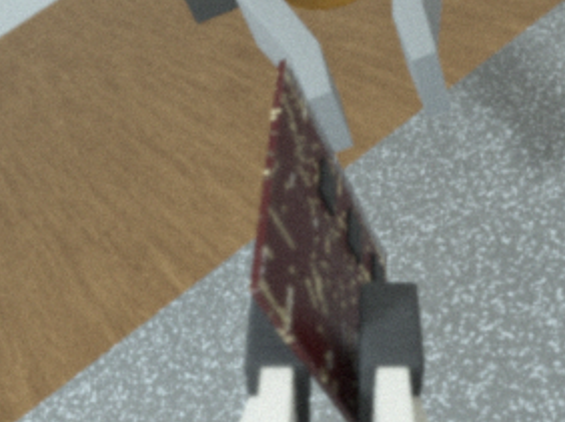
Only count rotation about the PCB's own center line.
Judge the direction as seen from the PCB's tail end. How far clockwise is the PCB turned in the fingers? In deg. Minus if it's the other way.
-22.4
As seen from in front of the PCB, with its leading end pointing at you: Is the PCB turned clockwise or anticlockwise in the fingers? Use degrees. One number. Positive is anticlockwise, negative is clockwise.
-22.4
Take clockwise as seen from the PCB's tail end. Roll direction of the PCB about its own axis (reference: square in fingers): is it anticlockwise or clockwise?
Anticlockwise
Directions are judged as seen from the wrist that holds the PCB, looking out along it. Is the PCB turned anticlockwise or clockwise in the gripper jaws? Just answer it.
Anticlockwise
